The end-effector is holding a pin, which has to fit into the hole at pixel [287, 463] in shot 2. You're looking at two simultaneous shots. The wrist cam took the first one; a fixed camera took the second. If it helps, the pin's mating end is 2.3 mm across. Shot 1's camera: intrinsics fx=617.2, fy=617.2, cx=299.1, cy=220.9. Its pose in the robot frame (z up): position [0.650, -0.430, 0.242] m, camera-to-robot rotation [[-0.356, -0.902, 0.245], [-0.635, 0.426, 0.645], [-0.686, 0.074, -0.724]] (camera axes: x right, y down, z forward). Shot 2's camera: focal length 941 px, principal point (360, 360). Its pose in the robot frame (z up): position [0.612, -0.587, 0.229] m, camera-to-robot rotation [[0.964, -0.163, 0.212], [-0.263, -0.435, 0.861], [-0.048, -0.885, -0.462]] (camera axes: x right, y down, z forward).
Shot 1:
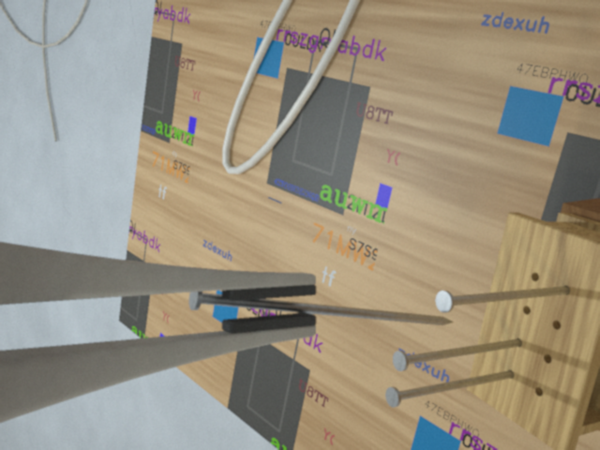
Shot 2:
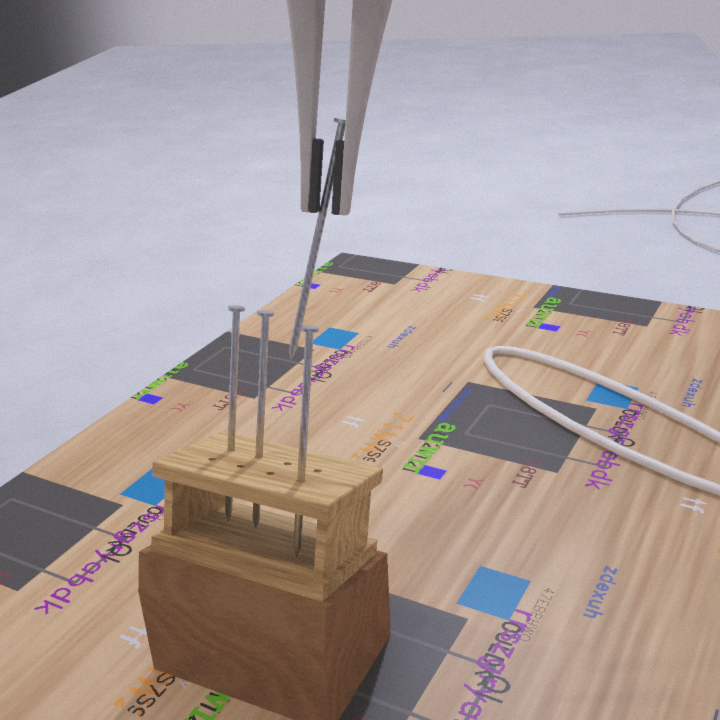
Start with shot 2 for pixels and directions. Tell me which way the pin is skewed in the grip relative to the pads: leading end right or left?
left
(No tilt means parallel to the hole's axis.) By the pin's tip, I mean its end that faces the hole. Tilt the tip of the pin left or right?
Right
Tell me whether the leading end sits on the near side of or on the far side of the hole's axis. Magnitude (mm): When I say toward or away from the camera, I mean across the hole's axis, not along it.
near side, 4 mm
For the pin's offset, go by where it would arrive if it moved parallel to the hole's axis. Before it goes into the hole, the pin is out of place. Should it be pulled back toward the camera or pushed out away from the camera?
Pushed out
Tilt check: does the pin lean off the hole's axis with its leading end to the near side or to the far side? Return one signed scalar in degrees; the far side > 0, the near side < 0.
-1
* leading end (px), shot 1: (452, 321)
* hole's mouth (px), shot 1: (526, 310)
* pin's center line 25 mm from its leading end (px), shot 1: (374, 314)
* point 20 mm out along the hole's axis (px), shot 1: (479, 315)
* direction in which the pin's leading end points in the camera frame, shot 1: [0.87, 0.15, 0.47]
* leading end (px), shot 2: (290, 359)
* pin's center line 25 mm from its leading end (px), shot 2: (308, 277)
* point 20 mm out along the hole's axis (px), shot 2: (291, 401)
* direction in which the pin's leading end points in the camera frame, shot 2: [-0.22, 0.95, 0.20]
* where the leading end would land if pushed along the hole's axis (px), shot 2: (284, 467)
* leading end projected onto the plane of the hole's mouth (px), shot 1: (538, 311)
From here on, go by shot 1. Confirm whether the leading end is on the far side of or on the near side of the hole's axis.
near side
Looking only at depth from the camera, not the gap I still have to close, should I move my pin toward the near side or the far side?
Toward the far side.
